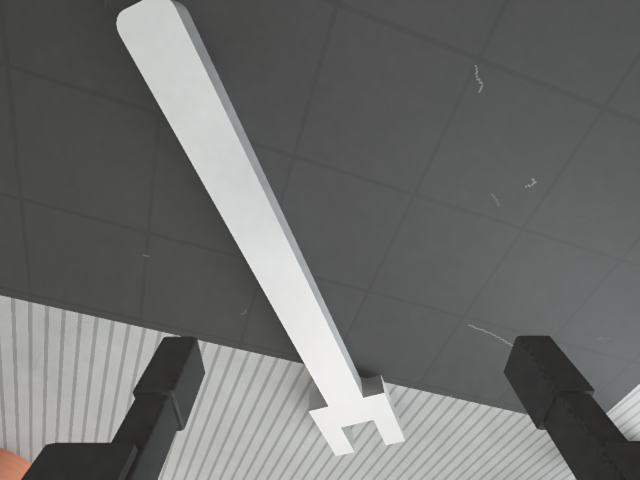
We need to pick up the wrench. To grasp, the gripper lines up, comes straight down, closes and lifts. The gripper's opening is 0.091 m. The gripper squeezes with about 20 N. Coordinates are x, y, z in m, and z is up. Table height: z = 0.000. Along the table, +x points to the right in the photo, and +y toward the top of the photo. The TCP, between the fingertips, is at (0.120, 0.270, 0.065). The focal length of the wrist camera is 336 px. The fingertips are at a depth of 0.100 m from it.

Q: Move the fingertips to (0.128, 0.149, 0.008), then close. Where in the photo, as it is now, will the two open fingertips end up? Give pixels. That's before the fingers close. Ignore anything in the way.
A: (276, 426) and (424, 426)

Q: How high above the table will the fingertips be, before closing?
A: 0.008 m

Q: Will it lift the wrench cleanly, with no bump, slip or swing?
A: No

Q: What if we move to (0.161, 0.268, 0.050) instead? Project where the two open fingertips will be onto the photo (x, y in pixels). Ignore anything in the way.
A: (338, 327) and (606, 326)

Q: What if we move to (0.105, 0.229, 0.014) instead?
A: (218, 335) and (403, 335)

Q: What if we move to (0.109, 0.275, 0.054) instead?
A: (178, 318) and (460, 317)

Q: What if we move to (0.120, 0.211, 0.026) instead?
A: (247, 382) and (435, 382)
